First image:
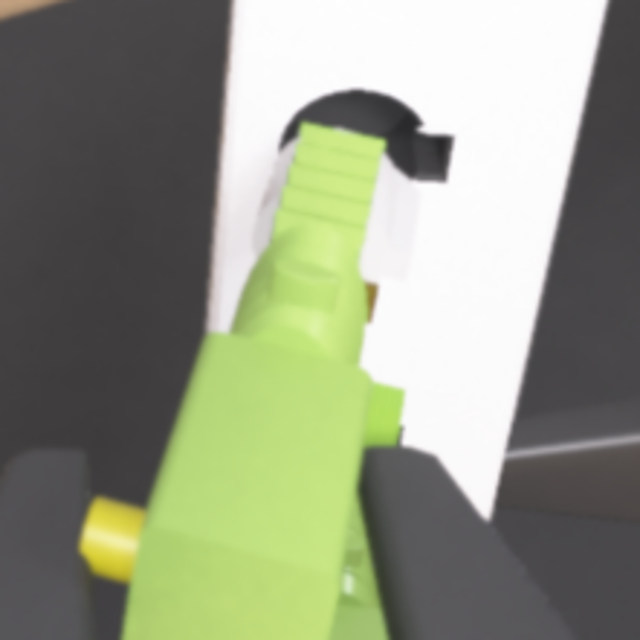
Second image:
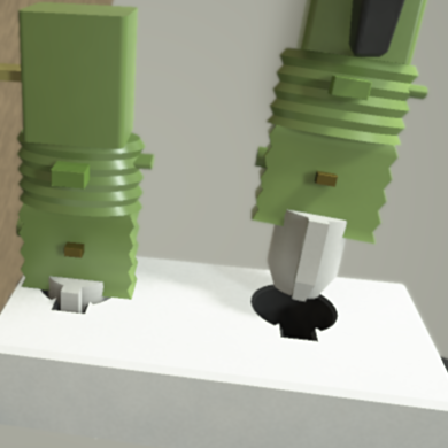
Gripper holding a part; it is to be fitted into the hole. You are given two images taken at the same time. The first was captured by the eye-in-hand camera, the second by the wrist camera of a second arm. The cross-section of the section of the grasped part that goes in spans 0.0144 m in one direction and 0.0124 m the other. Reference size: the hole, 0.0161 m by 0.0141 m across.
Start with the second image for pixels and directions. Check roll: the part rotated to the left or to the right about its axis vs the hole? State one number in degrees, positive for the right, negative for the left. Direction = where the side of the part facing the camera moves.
-4
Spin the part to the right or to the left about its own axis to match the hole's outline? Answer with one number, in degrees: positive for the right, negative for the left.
4
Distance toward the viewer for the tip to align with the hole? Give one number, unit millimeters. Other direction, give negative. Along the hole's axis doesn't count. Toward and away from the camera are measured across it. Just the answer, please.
1.7
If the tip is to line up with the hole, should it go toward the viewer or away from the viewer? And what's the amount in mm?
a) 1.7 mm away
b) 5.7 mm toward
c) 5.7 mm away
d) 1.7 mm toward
d
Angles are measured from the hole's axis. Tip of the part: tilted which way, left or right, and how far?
3° to the left
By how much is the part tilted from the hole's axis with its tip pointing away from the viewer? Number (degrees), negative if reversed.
-11
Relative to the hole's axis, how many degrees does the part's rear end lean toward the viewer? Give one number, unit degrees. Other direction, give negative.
-11
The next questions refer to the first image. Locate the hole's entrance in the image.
[354, 152]
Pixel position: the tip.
[339, 166]
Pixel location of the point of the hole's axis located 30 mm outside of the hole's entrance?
[374, 359]
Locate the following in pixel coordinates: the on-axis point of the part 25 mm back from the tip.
[304, 310]
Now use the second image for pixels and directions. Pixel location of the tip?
[296, 288]
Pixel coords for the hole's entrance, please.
[293, 306]
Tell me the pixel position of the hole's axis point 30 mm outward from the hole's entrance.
[319, 151]
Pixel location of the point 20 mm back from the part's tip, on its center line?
[320, 182]
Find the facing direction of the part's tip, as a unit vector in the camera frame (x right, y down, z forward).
[-0.14, 0.96, 0.24]
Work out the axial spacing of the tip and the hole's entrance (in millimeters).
2.9 mm
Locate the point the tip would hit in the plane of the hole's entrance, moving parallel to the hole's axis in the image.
[293, 301]
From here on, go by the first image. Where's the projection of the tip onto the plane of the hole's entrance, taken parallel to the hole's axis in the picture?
[338, 149]
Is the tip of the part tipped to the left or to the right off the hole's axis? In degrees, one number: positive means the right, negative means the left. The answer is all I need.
9
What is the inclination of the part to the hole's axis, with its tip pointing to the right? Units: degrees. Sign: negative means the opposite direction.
9
